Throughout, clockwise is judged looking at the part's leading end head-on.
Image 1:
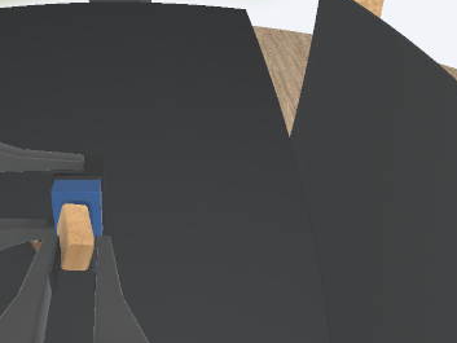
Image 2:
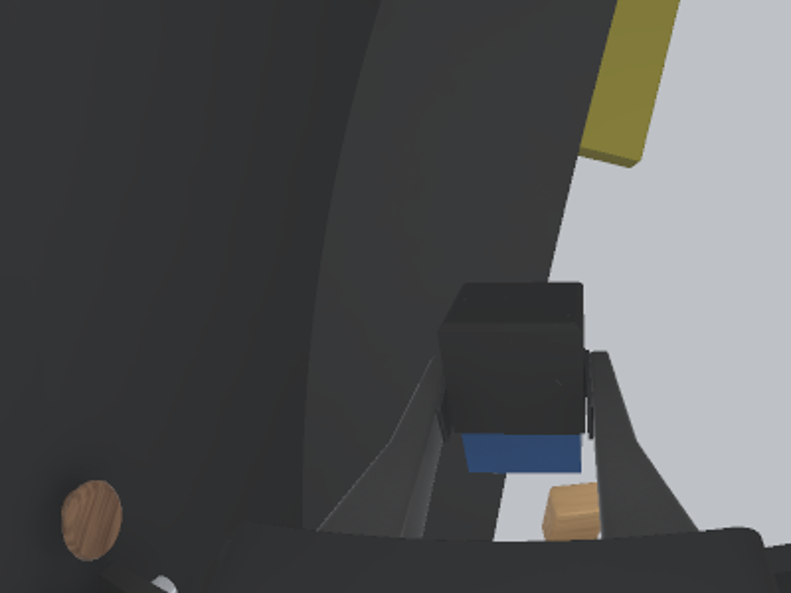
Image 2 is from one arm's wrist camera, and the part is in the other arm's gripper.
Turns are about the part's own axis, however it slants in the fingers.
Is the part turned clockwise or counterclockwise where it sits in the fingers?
counterclockwise

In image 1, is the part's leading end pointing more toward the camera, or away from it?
away
